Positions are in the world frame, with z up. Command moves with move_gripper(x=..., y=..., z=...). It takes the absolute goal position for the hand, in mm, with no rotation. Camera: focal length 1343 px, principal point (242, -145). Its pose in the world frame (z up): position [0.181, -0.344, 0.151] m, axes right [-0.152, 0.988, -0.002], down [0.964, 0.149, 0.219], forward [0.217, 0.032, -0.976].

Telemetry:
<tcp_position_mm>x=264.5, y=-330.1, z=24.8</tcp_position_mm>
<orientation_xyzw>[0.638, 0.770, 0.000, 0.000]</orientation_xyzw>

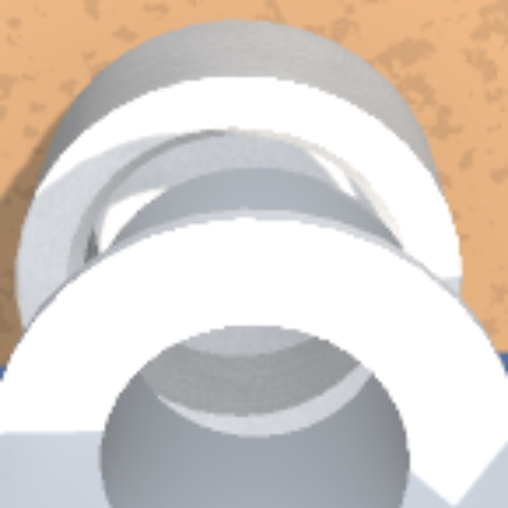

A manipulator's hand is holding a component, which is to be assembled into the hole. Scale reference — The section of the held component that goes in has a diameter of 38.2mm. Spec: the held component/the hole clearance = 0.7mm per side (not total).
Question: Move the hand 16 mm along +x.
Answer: move_gripper(x=280.5, y=-330.1, z=24.8)

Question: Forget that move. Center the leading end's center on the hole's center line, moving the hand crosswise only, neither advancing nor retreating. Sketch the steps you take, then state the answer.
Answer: Now at x=264.5, y=-330.1, z=24.8
Move by x=4.6, y=-1.3, z=0.0
x: 264.5 + 4.6 = 269.1
y: -330.1 - 1.3 = -331.4
z: 24.8 + 0.0 = 24.8
=> move_gripper(x=269.1, y=-331.4, z=24.8)
